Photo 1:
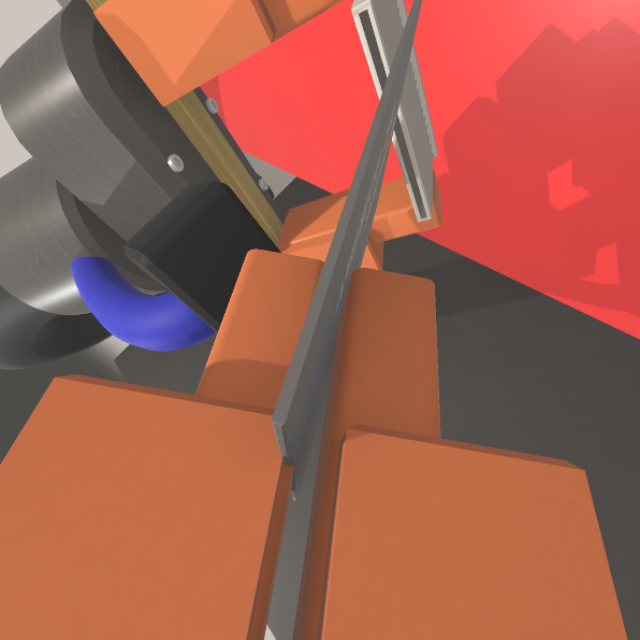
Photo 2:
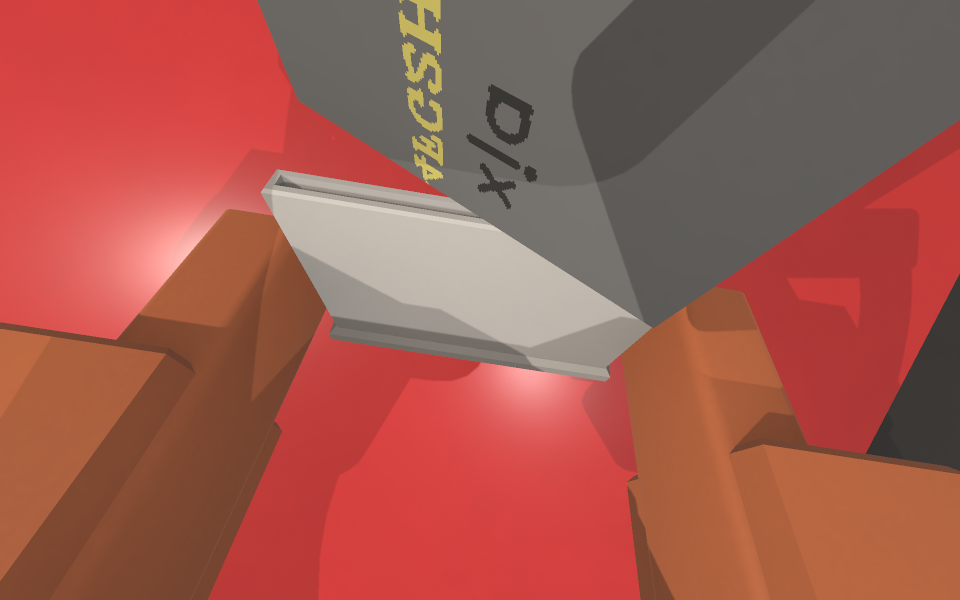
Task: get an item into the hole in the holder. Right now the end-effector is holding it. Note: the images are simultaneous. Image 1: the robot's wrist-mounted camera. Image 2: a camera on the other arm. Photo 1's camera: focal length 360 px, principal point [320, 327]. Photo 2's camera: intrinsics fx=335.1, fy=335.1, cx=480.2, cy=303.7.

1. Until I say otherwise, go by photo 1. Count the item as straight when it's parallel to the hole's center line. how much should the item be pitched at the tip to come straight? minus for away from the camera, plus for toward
-2°
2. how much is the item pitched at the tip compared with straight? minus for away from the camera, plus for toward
+2°
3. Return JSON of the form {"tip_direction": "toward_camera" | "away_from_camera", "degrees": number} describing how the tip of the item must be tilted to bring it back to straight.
{"tip_direction": "away_from_camera", "degrees": 2}
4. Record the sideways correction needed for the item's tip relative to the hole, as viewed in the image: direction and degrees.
Left, 5°
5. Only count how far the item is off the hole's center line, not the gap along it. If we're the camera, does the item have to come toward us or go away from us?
away from us
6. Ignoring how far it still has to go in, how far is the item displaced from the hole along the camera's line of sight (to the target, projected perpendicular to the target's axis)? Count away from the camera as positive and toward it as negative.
-5.2 mm
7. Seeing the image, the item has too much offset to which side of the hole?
The left
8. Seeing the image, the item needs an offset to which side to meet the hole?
The right
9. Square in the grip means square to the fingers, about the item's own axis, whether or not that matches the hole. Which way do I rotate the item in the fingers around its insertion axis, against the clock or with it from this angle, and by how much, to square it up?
With the clock, 2°
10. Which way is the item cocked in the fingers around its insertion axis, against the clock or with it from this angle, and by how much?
Against the clock, 2°
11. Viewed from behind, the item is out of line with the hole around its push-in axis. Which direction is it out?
Clockwise
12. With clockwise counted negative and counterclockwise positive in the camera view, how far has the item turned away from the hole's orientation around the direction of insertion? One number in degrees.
-29°
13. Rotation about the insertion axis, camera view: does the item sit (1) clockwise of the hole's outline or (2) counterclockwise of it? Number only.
1
